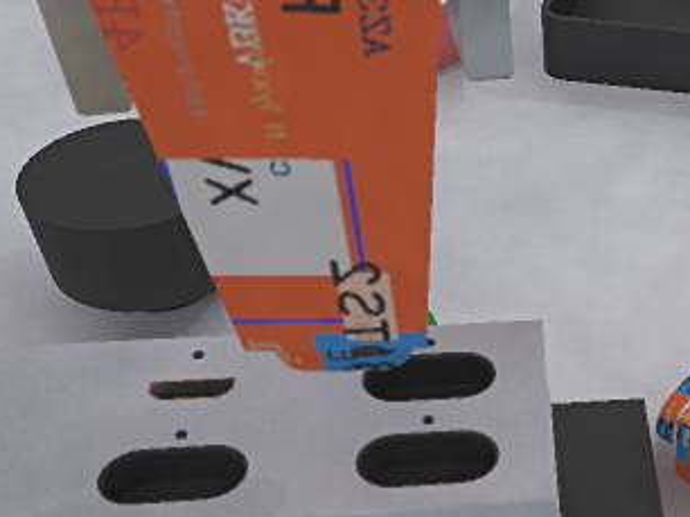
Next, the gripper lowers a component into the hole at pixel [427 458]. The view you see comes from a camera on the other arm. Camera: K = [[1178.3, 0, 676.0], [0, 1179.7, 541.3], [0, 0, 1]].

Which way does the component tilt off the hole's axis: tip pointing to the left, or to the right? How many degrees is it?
2° left

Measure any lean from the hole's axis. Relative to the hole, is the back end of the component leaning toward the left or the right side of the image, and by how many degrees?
Toward the right side, 2 degrees

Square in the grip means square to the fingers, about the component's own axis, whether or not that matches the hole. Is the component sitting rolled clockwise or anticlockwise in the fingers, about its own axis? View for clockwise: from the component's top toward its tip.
Clockwise

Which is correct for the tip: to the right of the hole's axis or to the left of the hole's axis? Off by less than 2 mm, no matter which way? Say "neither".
Left

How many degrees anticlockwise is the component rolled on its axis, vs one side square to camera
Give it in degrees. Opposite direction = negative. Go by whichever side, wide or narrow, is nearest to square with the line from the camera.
-10

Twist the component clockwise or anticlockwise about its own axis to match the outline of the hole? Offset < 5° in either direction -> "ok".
ok

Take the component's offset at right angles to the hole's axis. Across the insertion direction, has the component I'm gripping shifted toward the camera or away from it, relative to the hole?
It has shifted away from the camera.

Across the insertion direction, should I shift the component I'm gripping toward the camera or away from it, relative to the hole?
I should shift it toward the camera.
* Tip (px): [346, 349]
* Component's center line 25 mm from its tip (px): [323, 216]
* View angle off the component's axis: 51°
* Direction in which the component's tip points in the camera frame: [-0.08, 0.65, 0.75]
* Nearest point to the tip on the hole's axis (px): [414, 379]
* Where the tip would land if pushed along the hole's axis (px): [364, 428]
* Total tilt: 2°
